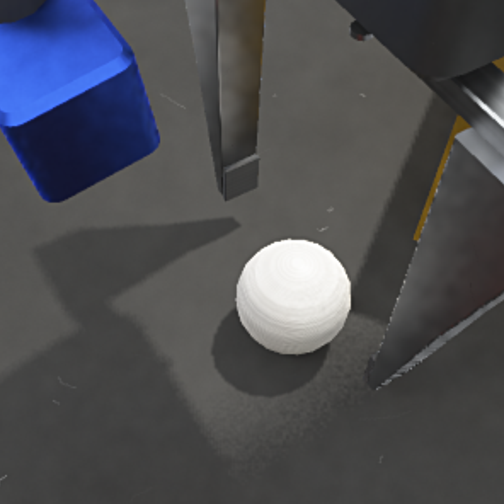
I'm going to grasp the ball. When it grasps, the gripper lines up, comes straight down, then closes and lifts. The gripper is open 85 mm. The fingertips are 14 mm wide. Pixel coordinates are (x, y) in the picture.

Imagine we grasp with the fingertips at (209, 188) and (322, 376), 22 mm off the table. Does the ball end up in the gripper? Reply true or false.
true
